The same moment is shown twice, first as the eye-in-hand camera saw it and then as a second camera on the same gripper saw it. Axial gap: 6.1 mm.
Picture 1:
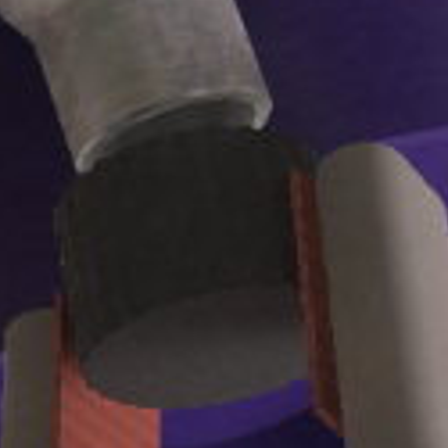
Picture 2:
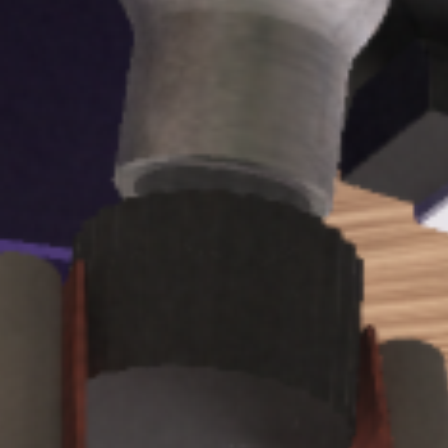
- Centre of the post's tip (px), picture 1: [176, 140]
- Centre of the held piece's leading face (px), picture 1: [190, 199]
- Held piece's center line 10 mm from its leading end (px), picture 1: [211, 298]
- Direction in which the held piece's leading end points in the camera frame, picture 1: [-0.20, -0.89, 0.41]
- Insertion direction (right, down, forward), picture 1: [-0.33, -0.91, 0.24]
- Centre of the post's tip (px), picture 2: [222, 199]
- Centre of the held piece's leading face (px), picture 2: [218, 264]
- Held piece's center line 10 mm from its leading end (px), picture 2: [207, 374]
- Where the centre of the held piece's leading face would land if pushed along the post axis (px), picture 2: [227, 194]
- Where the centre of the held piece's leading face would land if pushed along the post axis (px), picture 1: [168, 138]
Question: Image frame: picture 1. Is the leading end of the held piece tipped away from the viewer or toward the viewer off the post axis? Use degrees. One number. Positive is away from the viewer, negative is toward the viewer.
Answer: 10
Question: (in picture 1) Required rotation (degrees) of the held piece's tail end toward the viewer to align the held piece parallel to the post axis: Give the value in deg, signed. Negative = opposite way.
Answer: -10
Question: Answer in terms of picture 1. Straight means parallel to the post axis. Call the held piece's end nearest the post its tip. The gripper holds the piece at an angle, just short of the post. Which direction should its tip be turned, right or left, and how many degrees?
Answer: Left, 6 degrees
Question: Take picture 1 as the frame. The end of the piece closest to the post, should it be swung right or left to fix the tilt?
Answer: It should be swung left.
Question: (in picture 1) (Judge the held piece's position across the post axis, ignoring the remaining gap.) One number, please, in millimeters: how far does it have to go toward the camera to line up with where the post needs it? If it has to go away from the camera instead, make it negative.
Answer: -1.2 mm
